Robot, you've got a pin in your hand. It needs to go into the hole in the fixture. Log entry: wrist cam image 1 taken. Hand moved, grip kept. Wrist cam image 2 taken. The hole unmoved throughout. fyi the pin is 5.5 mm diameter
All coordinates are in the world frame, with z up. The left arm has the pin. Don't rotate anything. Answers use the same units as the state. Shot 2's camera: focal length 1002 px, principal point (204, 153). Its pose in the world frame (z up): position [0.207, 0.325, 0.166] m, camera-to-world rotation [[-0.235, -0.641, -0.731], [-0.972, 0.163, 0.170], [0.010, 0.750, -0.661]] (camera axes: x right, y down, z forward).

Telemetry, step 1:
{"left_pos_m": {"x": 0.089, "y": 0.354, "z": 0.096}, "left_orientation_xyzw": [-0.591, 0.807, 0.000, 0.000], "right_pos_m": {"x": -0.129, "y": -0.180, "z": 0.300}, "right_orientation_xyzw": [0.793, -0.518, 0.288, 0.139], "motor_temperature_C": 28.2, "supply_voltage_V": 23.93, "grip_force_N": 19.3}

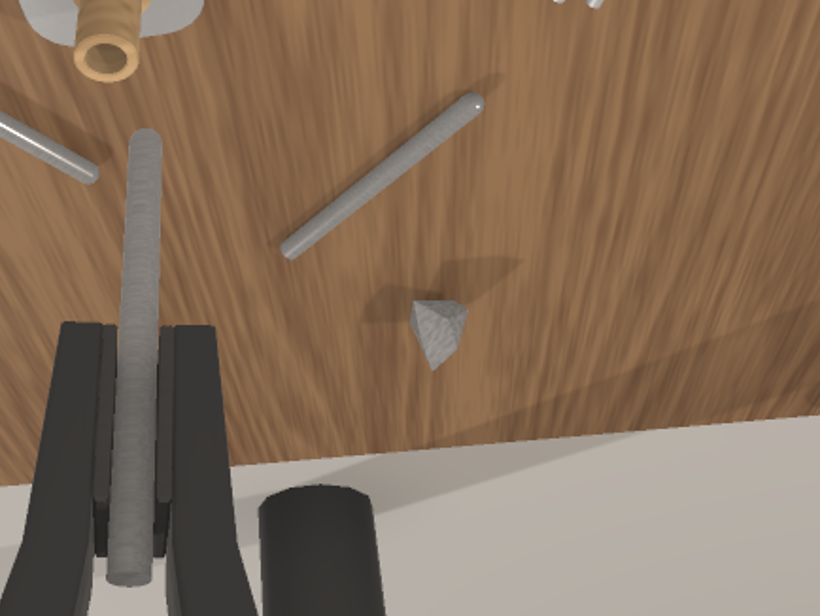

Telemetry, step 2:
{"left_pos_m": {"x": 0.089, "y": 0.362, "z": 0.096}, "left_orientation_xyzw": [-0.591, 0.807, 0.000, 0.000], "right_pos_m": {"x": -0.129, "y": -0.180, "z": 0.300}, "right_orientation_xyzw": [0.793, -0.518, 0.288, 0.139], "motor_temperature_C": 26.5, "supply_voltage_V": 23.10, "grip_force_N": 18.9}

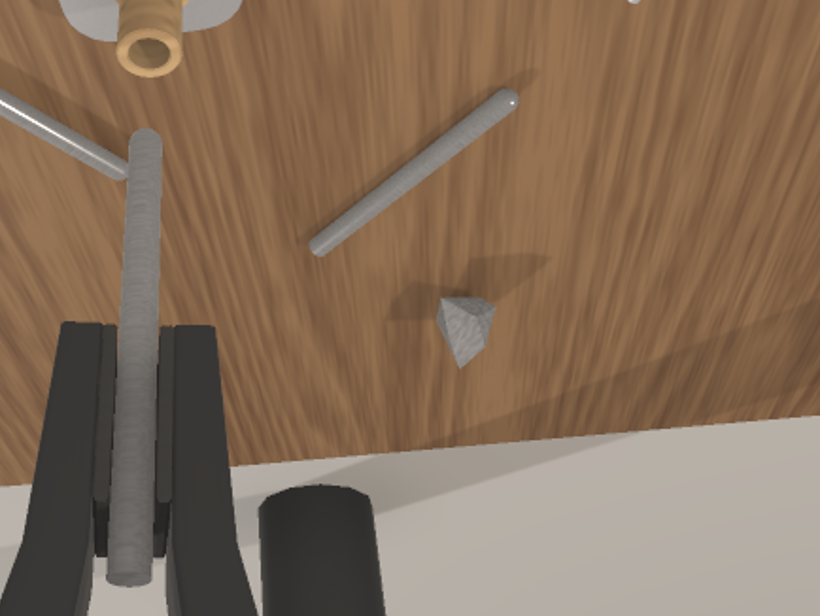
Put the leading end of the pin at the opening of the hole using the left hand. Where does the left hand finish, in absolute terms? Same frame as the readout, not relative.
{"x": 0.090, "y": 0.362, "z": 0.078}
